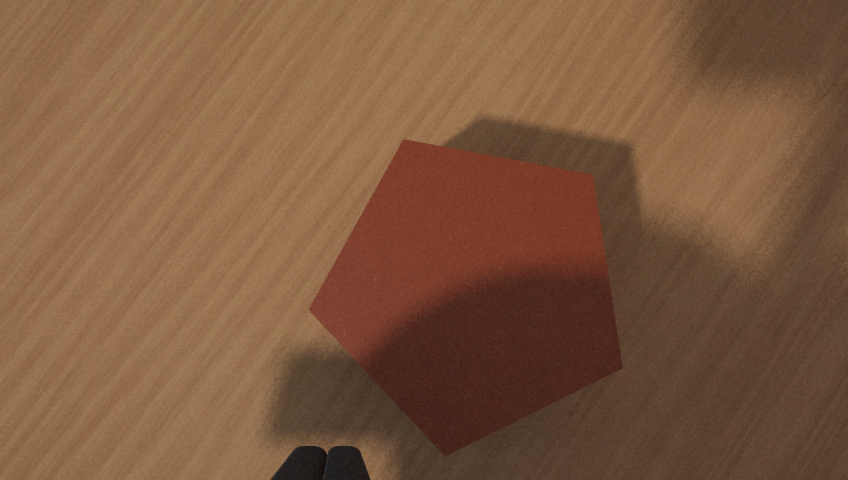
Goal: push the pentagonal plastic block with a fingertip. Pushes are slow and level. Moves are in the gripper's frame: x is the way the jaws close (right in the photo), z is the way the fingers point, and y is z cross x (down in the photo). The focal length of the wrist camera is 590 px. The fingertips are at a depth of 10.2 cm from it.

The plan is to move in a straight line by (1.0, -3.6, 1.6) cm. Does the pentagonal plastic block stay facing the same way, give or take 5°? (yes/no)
no
